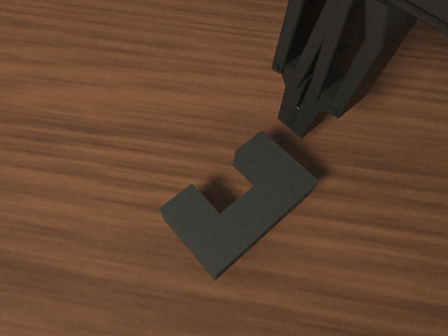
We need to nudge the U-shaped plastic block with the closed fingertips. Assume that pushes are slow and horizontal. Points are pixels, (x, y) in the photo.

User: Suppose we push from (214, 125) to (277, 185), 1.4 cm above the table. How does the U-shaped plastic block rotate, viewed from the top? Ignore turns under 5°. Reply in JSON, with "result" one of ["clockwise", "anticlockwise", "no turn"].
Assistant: {"result": "clockwise"}
